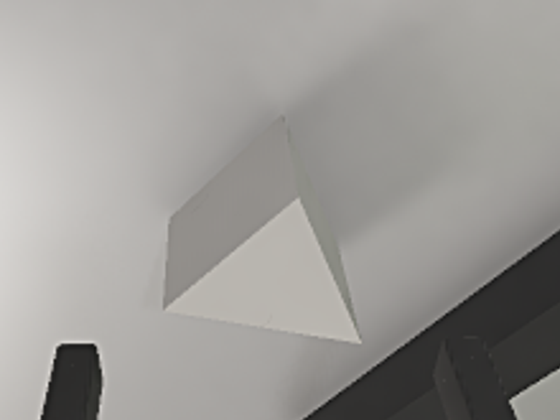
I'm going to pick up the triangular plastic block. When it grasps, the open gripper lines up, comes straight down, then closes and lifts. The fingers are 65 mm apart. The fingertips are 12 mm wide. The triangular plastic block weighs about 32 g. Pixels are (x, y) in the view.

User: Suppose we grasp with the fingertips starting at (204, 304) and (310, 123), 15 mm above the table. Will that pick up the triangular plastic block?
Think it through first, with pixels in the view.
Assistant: Way in: clear.
The fingers overlap it by 19 mm from their tips.
Width at the pads: 41 mm
Once gripped, the pads press on it about 5° from head-on.
Weight: about 32 g
Center of mass: (268, 239), 9 mm horizontally from the middle of where it's gripped
The pads can hold that.
Answer: Yes
